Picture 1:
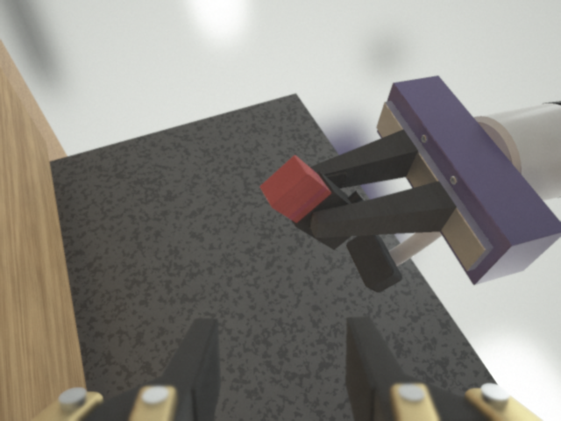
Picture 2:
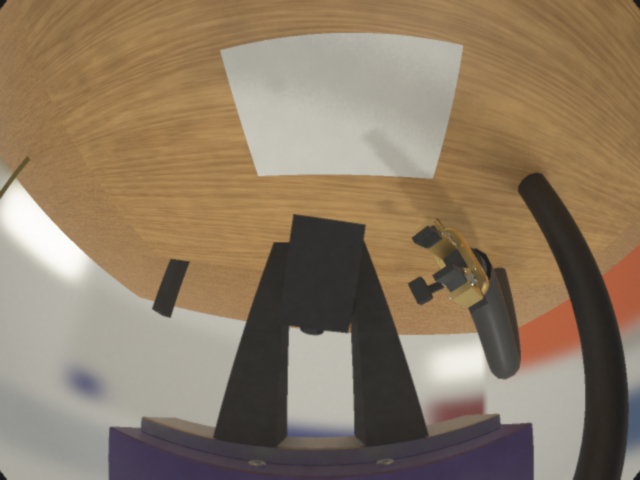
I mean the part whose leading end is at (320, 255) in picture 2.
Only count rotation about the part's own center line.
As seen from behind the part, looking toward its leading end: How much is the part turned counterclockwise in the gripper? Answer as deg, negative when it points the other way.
-9
